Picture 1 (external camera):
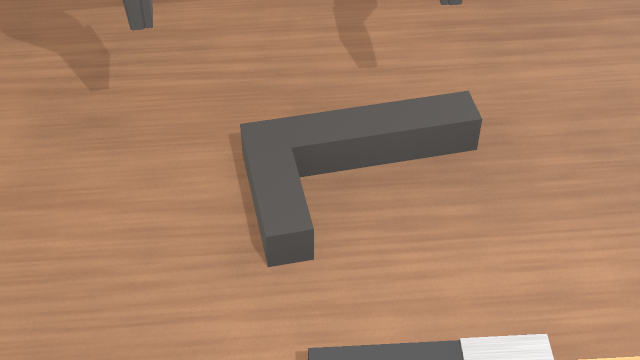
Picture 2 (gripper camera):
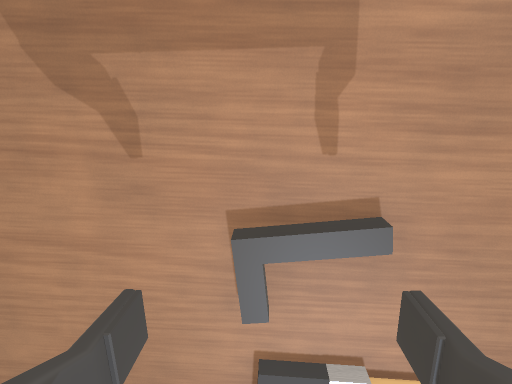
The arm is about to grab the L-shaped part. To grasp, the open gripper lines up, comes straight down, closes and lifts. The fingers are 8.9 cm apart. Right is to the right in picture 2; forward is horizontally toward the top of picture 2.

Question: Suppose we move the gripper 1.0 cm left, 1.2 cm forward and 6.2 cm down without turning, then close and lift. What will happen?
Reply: A finger hits the L-shaped part on the way in.

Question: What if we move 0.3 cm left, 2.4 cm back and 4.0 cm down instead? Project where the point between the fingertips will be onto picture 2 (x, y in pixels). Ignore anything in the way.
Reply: [261, 302]

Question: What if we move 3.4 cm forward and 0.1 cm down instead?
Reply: [270, 223]

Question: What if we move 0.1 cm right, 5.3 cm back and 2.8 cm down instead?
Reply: [270, 369]

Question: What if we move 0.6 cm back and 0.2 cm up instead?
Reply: [270, 333]
